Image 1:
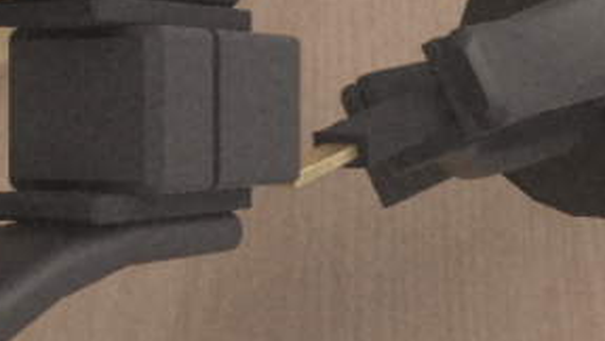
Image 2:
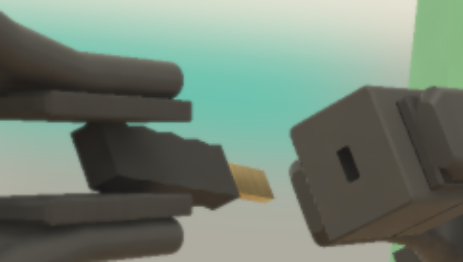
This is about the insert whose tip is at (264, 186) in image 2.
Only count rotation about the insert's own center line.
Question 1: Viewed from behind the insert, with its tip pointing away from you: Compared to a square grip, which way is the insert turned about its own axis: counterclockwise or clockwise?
counterclockwise
